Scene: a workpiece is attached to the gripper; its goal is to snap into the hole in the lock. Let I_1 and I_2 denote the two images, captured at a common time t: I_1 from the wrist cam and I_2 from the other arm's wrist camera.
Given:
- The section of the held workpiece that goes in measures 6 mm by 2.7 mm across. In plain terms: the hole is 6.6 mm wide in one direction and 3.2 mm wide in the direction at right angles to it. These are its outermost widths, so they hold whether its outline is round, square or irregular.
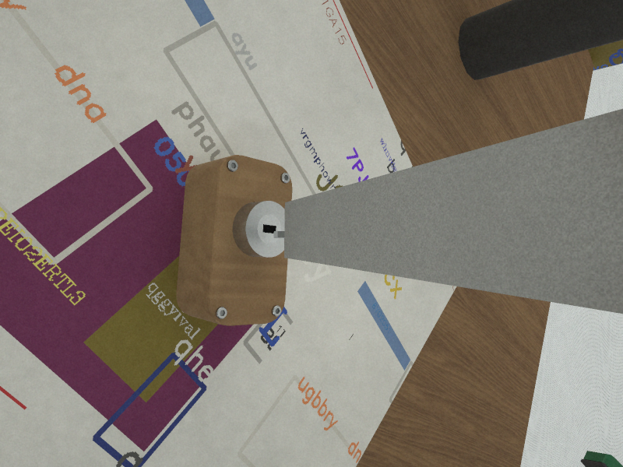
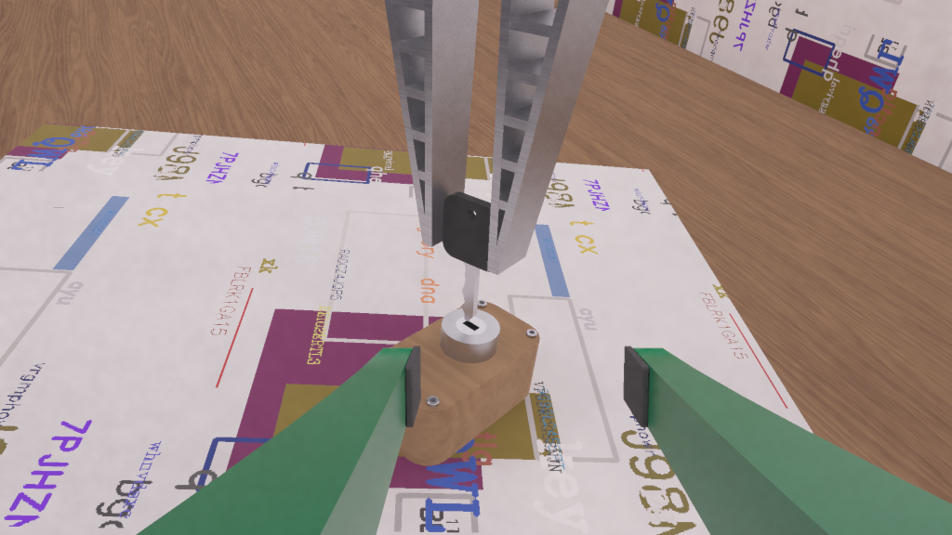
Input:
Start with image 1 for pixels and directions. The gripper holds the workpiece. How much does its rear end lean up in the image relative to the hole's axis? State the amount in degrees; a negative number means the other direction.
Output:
0
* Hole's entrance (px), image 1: (269, 229)
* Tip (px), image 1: (275, 234)
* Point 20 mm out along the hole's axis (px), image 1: (302, 228)
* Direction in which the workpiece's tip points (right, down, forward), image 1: [-0.62, 0.01, 0.78]
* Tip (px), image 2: (468, 318)
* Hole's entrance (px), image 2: (471, 325)
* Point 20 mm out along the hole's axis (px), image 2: (476, 283)
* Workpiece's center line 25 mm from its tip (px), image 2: (471, 263)
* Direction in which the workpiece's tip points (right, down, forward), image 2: [-0.06, 0.87, 0.50]
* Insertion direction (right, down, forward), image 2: [-0.11, 0.84, 0.53]
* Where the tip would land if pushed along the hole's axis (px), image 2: (467, 327)
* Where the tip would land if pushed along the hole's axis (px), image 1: (269, 234)
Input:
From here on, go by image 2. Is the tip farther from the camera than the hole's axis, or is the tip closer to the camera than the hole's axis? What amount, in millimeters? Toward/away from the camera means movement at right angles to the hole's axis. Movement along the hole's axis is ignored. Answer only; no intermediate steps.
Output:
1.8 mm closer
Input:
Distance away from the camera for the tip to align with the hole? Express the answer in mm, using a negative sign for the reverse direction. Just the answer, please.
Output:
1.8
